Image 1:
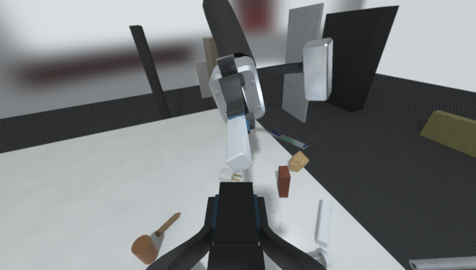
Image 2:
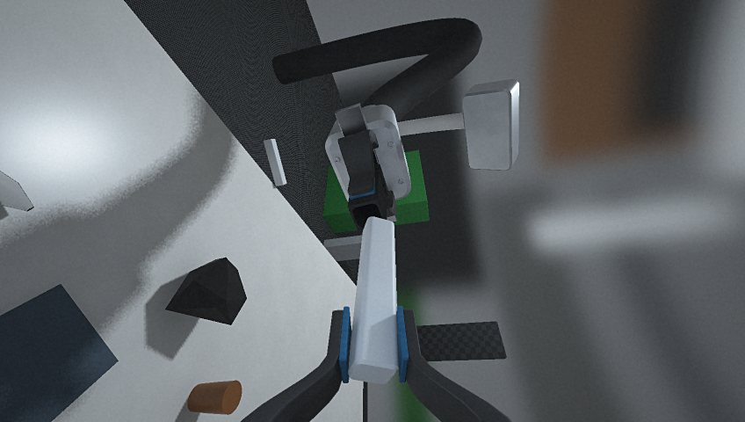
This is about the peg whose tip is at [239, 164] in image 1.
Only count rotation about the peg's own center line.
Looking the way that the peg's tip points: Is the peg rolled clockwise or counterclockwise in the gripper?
clockwise
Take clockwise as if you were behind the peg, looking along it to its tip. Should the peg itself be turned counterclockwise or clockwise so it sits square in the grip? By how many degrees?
counterclockwise, 17 deg
